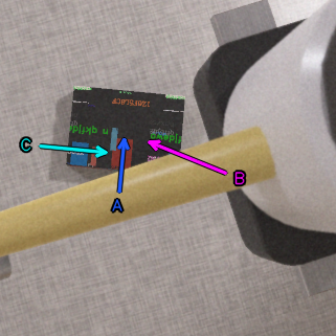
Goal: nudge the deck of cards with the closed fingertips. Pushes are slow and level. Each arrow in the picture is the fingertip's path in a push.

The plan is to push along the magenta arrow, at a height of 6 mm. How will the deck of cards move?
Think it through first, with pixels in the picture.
The push goes from (225, 173) to (149, 142).
In the picture, it goes mostly left.
The center of mass is at (125, 131).
The push's line passes through the center of mass.
Pushing left, through the center of mass, slides it with almost no turn.
Answer: It slides along with almost no turn.
